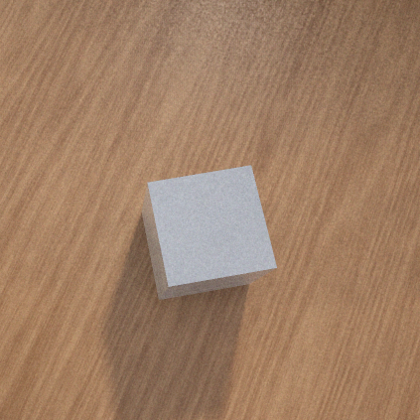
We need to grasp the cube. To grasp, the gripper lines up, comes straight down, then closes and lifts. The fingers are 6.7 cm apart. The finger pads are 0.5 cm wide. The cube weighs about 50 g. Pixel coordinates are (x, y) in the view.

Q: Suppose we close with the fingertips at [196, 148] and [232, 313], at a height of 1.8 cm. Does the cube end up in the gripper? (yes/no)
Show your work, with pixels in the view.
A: Way in: clear.
The fingers overlap it by 2.0 cm from their tips.
Width at the pads: 3.7 cm
Once gripped, the pads press on it head-on.
Weight: about 50 g
Center of mass: [202, 236], 0.5 cm horizontally from the middle of where it's gripped
The pads can hold that.
Answer: yes
